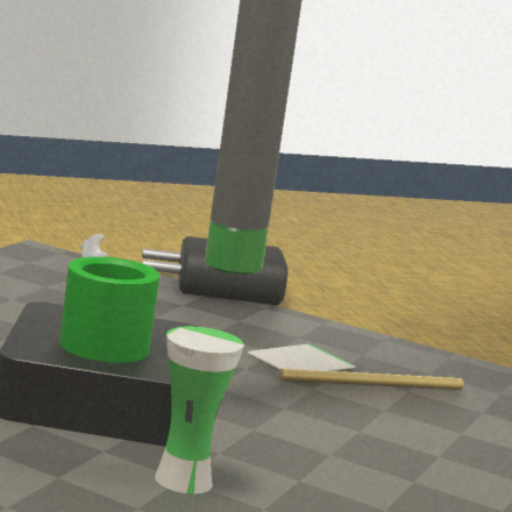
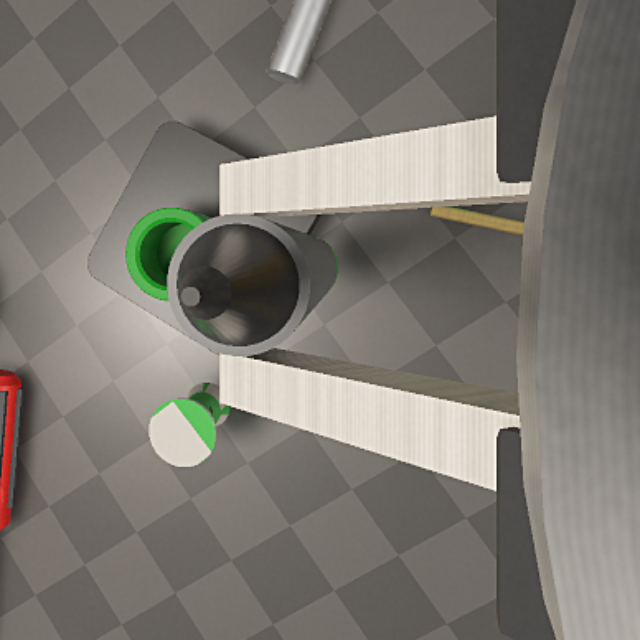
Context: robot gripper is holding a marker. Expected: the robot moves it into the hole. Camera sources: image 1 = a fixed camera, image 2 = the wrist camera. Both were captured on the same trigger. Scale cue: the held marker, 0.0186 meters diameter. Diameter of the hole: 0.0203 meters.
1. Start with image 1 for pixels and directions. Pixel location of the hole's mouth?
(113,269)
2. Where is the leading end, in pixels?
(233,266)
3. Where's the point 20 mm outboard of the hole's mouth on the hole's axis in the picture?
(121,207)
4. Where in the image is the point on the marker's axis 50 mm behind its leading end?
(254,113)
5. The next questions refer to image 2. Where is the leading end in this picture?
(305,267)
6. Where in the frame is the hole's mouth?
(170,254)
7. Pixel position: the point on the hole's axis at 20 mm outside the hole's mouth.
(153,254)
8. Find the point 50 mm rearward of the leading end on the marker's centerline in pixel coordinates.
(289,271)
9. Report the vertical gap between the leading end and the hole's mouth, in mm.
1.5 mm
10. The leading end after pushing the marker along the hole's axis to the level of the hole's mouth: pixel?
(305,267)
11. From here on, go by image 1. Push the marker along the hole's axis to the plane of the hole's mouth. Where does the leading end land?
(232,271)
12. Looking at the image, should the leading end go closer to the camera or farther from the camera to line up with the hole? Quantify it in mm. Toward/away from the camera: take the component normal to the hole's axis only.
closer, 16.6 mm
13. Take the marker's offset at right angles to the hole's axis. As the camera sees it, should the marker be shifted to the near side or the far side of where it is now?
the near side
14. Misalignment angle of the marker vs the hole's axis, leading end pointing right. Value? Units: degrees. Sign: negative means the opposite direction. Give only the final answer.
1
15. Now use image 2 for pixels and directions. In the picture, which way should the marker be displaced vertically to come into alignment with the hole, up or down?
Up
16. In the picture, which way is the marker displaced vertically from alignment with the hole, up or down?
Down
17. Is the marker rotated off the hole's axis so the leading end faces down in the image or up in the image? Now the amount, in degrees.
0°
